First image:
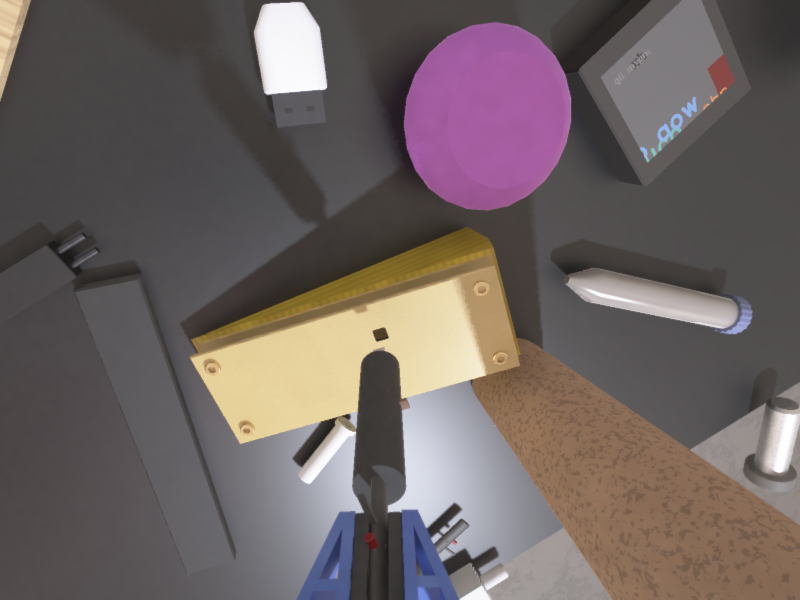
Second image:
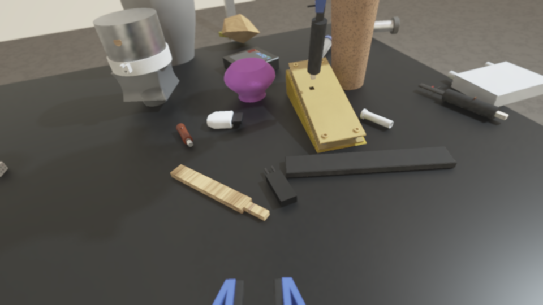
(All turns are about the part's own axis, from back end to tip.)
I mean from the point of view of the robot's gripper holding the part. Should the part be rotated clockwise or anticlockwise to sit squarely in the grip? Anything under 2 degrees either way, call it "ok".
clockwise

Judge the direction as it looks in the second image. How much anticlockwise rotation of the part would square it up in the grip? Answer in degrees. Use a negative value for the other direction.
-17

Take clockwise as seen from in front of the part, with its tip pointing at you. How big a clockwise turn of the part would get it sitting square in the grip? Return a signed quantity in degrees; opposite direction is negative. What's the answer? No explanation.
-17

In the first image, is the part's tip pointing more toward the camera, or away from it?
away

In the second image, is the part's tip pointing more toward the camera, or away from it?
away
